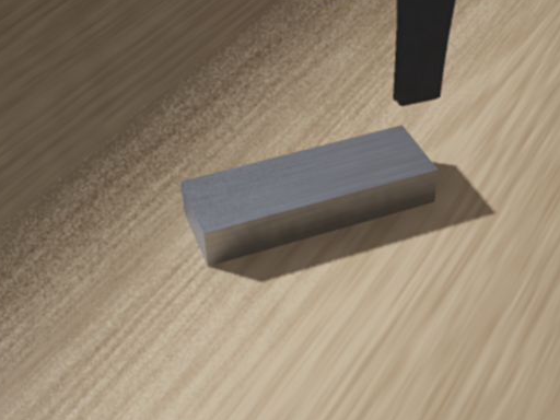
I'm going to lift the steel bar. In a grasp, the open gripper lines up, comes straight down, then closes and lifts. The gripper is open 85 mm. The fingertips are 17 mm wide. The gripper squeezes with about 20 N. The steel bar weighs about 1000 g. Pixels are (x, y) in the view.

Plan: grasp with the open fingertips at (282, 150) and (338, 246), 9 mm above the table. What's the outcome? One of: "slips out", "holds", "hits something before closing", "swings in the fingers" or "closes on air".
holds
